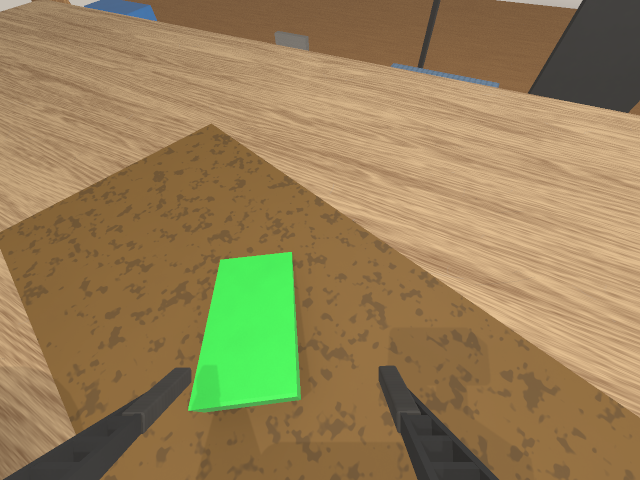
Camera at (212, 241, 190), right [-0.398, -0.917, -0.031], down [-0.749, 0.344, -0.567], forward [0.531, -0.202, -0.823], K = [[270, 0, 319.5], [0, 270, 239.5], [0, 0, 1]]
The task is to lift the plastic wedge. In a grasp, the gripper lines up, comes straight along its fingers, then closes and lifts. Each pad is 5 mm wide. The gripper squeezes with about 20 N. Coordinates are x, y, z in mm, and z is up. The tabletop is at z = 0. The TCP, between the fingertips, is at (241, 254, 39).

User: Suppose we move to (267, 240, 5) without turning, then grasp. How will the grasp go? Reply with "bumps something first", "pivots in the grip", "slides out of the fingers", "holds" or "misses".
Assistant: bumps something first

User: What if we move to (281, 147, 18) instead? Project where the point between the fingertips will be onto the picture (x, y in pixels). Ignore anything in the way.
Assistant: (408, 258)

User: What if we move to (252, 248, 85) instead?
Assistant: (271, 321)

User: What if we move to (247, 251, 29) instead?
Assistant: (287, 364)
